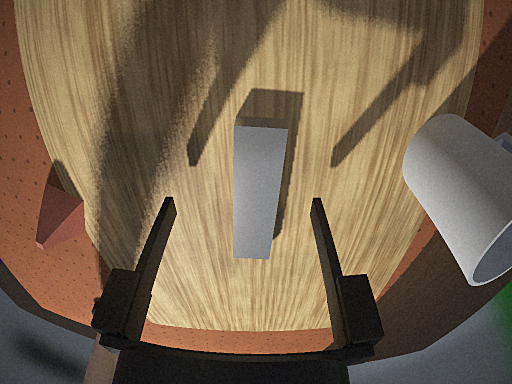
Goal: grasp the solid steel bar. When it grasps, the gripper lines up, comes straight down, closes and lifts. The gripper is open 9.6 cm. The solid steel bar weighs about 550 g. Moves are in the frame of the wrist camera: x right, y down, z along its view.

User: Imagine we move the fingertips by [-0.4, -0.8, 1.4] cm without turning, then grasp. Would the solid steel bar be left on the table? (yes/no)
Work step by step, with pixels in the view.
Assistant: Open fingertips: [176, 193] and [301, 194]
Their height above the table: 0.8 cm
Way in: clear.
The fingers overlap it by 1.0 cm from their tips.
Width at the pads: 3.3 cm
Once gripped, the pads press on it head-on.
Weight: about 550 g
Center of mass: [255, 199], 0.4 cm horizontally from the middle of where it's gripped
The pads can hold that.
Answer: no
